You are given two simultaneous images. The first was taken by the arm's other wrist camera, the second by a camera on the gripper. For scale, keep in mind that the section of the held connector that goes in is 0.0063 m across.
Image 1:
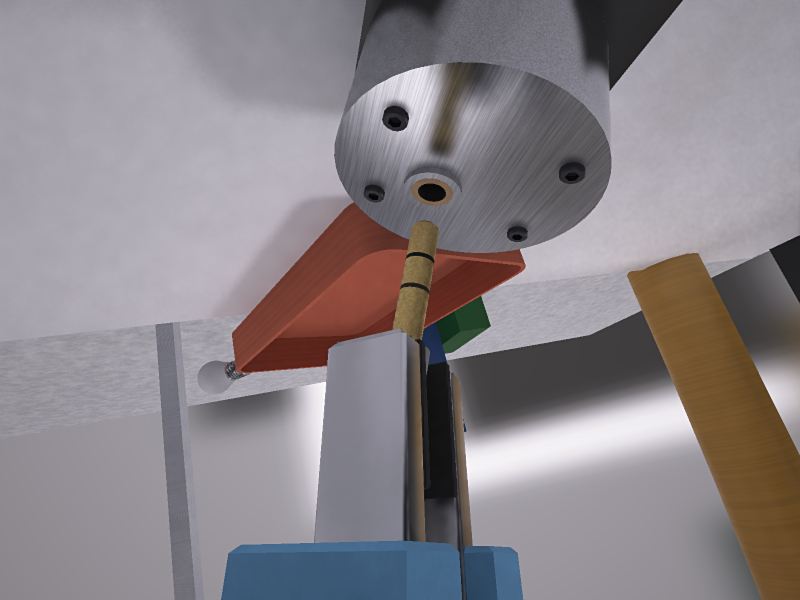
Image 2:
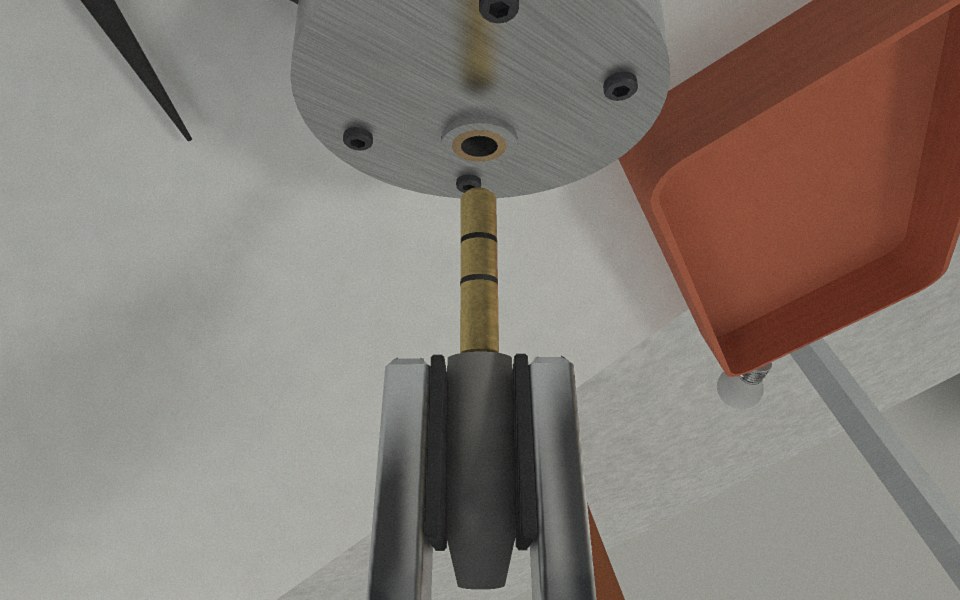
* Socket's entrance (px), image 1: (431, 192)
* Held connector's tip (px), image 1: (426, 226)
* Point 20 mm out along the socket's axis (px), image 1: (419, 264)
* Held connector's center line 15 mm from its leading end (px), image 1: (416, 283)
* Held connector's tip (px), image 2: (478, 193)
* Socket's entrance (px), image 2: (479, 146)
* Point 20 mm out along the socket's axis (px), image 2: (480, 246)
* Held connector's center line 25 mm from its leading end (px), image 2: (479, 329)
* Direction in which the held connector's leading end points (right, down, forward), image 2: [-0.01, -0.95, 0.32]
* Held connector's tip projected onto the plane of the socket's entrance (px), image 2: (478, 146)
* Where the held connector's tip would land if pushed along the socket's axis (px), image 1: (432, 192)
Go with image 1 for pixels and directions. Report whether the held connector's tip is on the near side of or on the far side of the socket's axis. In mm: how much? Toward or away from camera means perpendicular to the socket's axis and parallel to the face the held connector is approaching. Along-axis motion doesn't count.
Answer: 0.2 mm to the near side
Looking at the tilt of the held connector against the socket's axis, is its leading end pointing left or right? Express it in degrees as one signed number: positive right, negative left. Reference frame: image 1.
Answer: 0.0
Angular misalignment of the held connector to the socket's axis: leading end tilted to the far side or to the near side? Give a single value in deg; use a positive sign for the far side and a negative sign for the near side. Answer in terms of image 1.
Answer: 0.0
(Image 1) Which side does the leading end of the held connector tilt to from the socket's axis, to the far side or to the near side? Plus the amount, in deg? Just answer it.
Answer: 0.0 deg
